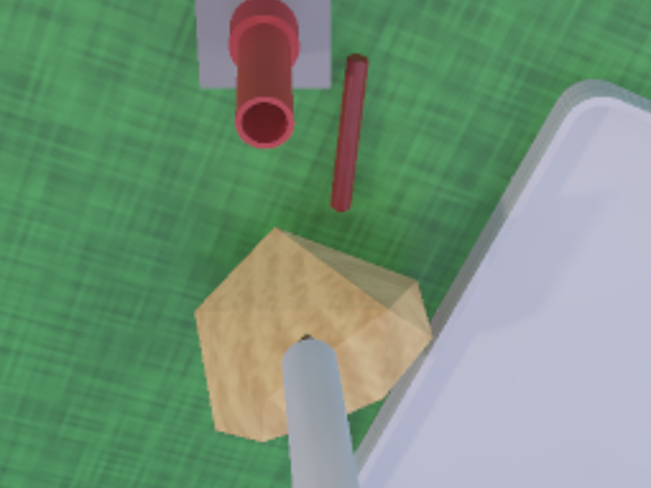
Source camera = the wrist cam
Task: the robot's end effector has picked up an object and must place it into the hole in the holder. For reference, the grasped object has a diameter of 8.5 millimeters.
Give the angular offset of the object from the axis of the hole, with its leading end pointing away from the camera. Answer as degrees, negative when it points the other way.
+10

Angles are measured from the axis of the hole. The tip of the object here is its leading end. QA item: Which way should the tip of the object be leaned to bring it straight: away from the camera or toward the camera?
The tip should be leaned 10° toward the camera.

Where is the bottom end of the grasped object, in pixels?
(306, 335)

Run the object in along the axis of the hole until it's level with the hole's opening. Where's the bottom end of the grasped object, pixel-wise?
(296, 155)

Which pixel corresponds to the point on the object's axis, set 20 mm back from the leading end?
(313, 393)

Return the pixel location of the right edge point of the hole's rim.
(287, 122)

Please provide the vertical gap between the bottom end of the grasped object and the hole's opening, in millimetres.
63

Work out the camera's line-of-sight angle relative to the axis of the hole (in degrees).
26

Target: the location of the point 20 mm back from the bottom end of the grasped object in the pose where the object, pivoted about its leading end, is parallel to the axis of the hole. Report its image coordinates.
(310, 413)

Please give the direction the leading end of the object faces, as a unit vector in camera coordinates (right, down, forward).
[-0.22, -0.35, 0.91]

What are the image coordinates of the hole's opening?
(264, 123)

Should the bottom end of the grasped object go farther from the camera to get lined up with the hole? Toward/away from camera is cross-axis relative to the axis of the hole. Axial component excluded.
No

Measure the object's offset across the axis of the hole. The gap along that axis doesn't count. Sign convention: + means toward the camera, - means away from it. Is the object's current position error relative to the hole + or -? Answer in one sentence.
The error is -.
